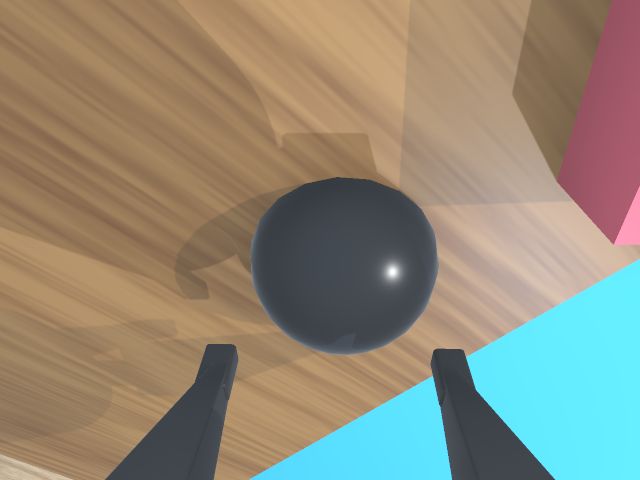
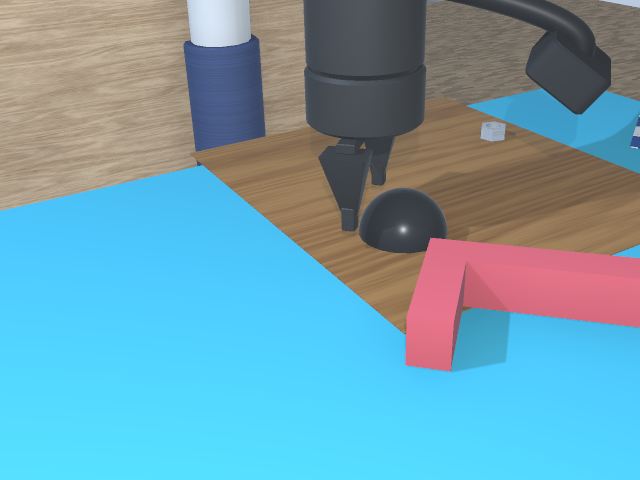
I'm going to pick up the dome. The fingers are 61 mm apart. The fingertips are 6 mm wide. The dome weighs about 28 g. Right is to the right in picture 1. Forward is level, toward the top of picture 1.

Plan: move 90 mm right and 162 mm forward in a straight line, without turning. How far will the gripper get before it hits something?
About 21 mm
